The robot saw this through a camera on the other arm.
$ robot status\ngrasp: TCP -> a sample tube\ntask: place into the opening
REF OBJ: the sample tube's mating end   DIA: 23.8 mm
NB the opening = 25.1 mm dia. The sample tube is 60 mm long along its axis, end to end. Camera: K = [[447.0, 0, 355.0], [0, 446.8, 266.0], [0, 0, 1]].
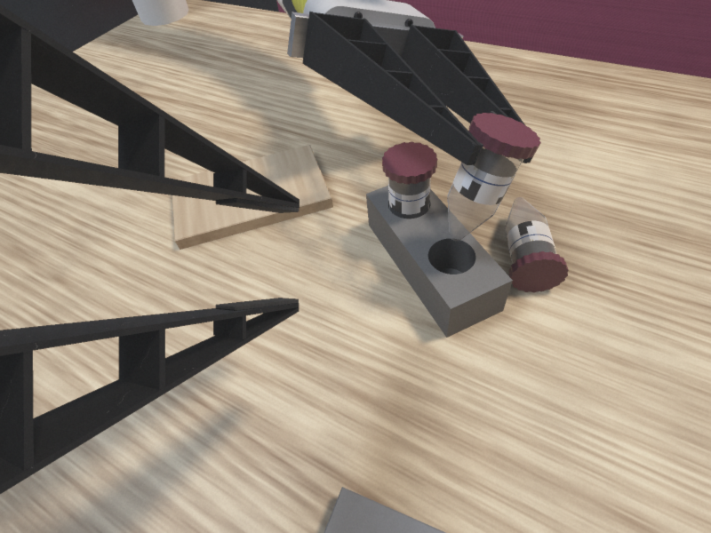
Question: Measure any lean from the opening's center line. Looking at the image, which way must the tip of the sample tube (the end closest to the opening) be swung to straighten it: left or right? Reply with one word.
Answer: right
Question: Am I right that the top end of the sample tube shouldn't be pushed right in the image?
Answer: Yes
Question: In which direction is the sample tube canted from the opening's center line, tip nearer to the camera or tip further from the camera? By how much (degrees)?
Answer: nearer, 13°
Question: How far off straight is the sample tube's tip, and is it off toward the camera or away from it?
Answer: 13°, toward the camera
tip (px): (454, 237)
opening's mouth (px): (451, 255)
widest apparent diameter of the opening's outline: 48 px
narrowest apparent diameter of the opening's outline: 36 px
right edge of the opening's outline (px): (475, 258)
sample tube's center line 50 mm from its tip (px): (497, 149)
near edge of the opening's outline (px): (449, 274)
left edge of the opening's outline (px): (428, 253)
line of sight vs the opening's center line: 40°
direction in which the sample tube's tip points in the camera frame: [-0.22, 0.72, 0.66]
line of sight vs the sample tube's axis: 57°
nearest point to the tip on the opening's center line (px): (454, 236)
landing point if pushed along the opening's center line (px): (452, 256)
